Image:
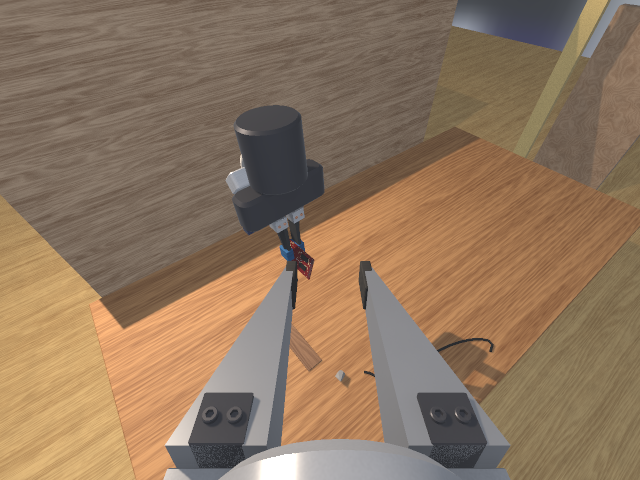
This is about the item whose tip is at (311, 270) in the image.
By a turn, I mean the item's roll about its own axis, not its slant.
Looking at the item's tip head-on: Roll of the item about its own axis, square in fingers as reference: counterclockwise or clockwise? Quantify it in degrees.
22° clockwise

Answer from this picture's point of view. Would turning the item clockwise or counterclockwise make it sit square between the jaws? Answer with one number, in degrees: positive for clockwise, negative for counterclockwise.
-22
